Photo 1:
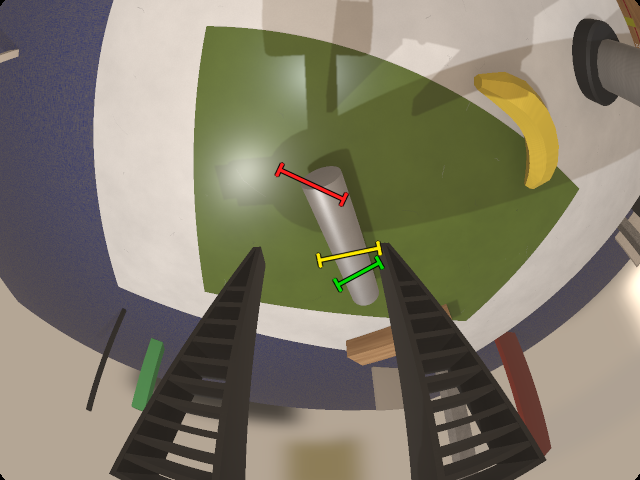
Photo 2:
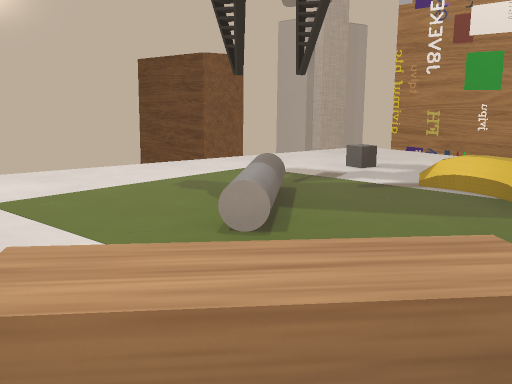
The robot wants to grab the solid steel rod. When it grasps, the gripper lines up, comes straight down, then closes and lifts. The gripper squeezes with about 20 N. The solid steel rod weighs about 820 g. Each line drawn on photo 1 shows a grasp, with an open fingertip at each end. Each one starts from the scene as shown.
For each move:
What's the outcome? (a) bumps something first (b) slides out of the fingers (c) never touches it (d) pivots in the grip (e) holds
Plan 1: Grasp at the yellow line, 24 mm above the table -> b
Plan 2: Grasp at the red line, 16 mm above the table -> a
